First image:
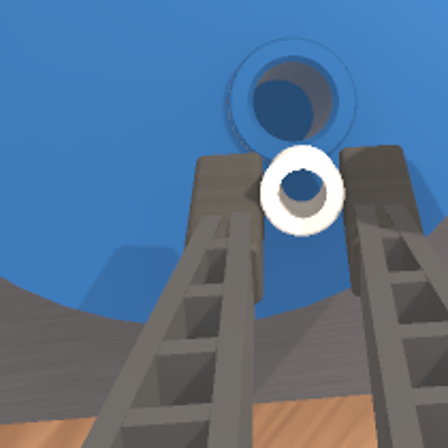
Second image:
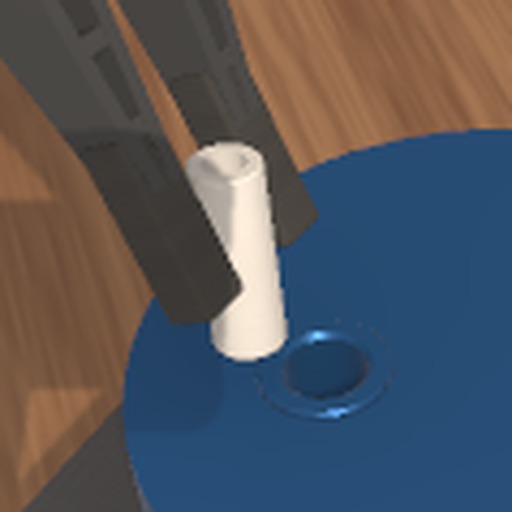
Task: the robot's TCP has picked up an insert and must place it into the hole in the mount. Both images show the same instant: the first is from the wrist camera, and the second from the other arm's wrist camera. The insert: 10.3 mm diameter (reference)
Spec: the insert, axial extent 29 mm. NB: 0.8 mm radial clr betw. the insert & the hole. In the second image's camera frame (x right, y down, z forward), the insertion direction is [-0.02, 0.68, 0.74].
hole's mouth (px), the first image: [293, 101]
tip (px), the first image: [301, 180]
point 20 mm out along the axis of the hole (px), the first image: [308, 87]
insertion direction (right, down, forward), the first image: [-0.18, 0.15, 0.97]
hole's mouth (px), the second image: [324, 364]
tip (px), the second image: [250, 336]
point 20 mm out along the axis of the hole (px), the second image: [311, 257]
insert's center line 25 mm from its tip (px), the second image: [227, 185]
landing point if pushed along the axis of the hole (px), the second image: [251, 340]
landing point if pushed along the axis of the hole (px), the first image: [301, 181]
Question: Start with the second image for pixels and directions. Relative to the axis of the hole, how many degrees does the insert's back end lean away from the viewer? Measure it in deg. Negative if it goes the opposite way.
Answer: 7
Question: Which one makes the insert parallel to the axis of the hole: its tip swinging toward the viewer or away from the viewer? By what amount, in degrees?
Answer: away, 7 degrees
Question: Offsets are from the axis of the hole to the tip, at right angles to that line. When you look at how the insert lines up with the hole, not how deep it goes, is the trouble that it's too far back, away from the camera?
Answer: Yes
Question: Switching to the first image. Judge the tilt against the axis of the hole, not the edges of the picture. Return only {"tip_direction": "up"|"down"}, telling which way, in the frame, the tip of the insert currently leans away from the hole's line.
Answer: {"tip_direction": "up"}
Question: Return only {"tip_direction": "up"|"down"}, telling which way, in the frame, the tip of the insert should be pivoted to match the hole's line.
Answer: {"tip_direction": "down"}
